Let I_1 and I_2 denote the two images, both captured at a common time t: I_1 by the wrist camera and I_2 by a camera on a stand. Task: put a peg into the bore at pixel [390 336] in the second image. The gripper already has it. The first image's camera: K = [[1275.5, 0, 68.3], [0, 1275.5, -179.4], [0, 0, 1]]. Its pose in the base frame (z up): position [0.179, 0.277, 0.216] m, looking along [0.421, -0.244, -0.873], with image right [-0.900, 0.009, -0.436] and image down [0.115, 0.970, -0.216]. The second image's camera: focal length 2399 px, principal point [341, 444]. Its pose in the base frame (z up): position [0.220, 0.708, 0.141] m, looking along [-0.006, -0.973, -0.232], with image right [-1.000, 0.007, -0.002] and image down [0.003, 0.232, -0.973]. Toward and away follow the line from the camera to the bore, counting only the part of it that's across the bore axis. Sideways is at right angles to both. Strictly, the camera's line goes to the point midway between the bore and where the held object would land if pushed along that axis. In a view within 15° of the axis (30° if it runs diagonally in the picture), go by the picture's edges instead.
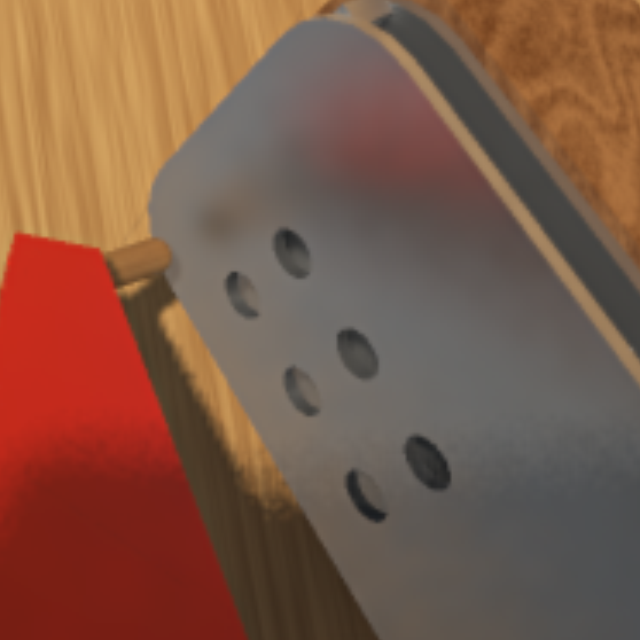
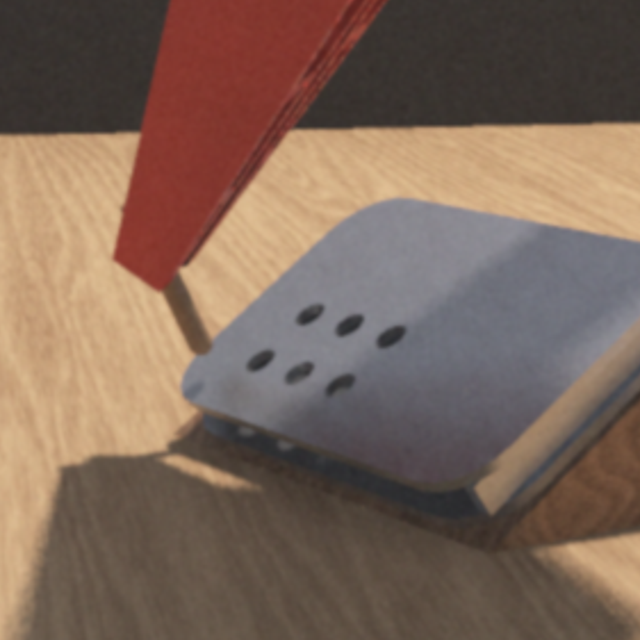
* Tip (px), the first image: [166, 252]
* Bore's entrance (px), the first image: [427, 463]
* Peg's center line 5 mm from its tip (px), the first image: [138, 261]
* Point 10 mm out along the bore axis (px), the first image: [367, 509]
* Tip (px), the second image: [205, 353]
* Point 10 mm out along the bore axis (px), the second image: [362, 291]
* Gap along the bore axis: 3.4 mm
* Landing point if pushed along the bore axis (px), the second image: [215, 368]
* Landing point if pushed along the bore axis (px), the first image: [186, 241]
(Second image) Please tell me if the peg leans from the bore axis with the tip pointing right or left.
Left
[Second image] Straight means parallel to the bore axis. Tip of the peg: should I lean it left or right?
Right.
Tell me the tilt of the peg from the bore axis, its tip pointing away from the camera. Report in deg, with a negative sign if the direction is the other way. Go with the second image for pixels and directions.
-8
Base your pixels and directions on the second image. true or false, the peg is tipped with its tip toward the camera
true
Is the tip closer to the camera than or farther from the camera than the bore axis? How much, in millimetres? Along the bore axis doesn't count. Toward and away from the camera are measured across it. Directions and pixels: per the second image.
26.0 mm farther
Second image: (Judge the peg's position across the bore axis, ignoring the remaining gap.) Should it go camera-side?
Yes.
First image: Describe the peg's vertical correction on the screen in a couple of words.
Move it down
